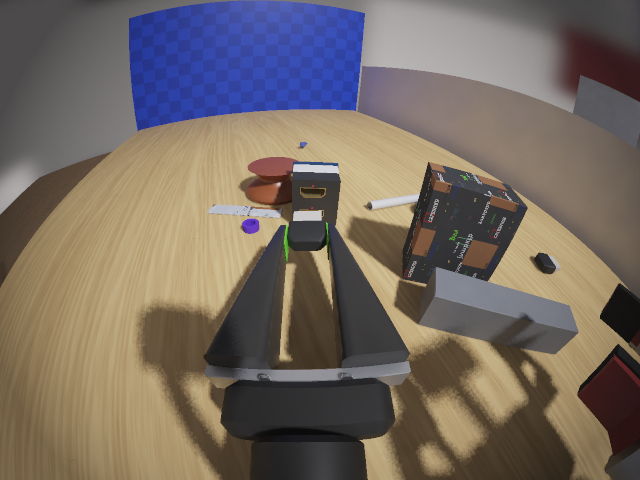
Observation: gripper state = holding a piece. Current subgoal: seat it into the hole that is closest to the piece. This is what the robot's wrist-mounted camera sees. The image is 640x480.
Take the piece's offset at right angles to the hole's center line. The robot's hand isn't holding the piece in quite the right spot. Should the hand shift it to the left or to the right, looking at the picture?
It should shift it to the right.
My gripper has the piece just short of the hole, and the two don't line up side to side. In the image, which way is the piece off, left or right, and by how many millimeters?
Left, 5 mm
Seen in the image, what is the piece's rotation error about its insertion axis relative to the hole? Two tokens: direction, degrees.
anticlockwise 4
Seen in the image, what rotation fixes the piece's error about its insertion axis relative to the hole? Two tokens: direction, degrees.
clockwise 4
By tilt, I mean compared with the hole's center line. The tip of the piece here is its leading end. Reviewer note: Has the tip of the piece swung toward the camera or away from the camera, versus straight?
The tip has swung 4° toward the camera.
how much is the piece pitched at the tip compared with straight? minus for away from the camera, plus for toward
+4°
